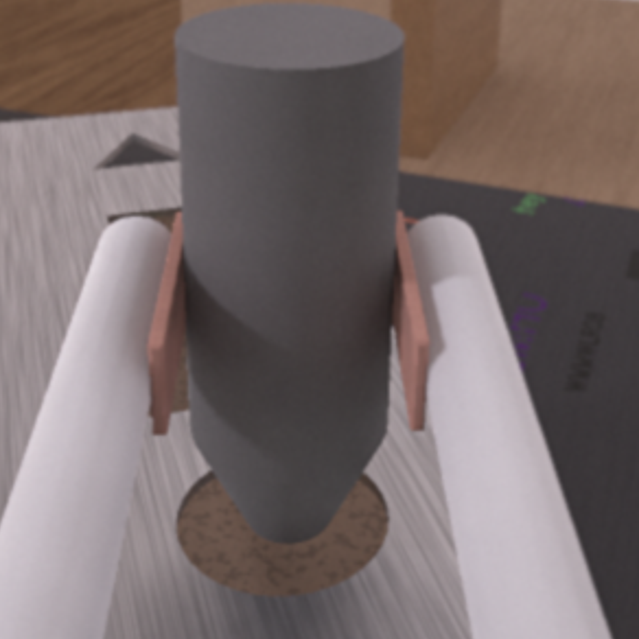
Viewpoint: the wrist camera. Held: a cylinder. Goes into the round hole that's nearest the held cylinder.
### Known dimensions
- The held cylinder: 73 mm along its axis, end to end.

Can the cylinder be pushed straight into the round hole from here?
Yes. It's lined up and straight, so push it straight in.

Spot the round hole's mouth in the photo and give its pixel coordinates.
(283, 515)

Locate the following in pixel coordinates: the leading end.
(289, 513)

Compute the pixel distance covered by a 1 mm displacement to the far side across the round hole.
4.8

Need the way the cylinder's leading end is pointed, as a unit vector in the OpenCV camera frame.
[-0.03, 0.93, 0.36]

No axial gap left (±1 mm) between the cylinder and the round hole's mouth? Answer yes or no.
Yes

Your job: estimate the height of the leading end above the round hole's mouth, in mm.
0.2

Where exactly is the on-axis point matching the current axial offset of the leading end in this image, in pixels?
(283, 514)

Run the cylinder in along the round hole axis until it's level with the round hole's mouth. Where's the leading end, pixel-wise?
(289, 514)

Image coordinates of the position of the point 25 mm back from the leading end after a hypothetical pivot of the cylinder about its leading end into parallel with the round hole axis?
(289, 366)
